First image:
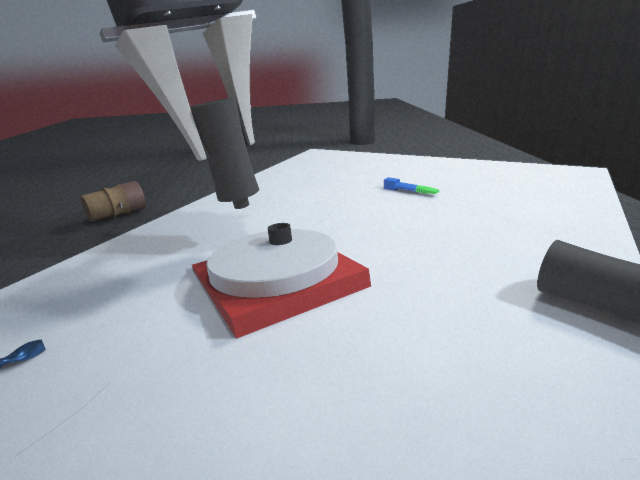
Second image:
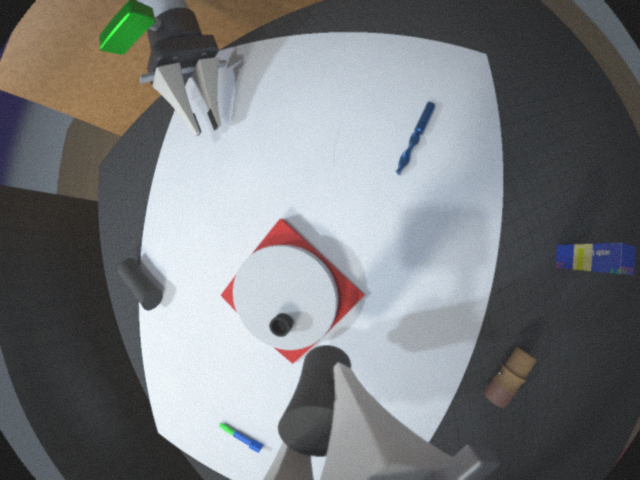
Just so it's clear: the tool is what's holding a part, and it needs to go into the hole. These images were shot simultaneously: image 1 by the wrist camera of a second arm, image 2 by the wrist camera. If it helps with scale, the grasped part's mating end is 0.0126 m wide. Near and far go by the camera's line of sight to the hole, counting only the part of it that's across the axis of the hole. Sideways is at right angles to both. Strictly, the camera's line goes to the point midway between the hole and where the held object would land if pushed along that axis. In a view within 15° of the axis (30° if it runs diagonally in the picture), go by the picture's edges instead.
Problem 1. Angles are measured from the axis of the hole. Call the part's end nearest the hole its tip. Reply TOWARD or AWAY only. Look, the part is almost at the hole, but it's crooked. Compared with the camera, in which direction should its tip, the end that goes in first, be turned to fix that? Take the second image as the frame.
TOWARD
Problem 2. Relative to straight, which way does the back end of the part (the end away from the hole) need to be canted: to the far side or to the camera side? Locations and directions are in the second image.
Far side
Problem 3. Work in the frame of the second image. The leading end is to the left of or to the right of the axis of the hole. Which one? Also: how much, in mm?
Right, 45 mm
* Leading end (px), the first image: (242, 206)
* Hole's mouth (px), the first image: (278, 226)
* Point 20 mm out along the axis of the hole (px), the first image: (275, 200)
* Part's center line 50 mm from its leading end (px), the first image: (224, 145)
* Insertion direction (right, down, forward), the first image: [0.10, 0.93, 0.34]
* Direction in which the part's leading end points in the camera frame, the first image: [0.19, 0.90, 0.40]
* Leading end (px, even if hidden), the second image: (328, 360)
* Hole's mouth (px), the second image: (279, 327)
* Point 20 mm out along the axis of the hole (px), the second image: (270, 337)
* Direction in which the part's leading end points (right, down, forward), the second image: [0.10, 0.07, 0.99]
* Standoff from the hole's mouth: 9 mm
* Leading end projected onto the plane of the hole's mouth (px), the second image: (329, 354)
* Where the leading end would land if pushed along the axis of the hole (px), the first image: (243, 217)
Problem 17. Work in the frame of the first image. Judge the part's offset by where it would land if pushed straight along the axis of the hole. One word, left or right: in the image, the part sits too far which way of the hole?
left
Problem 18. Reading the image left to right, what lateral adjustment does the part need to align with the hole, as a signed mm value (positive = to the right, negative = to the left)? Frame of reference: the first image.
+25 mm
